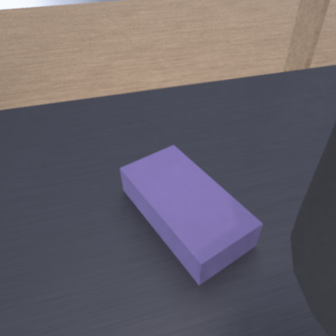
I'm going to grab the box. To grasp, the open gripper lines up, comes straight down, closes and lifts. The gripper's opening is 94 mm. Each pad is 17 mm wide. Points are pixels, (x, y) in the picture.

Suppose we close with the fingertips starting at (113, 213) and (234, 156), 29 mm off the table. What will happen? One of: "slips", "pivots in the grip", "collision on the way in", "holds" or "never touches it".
never touches it
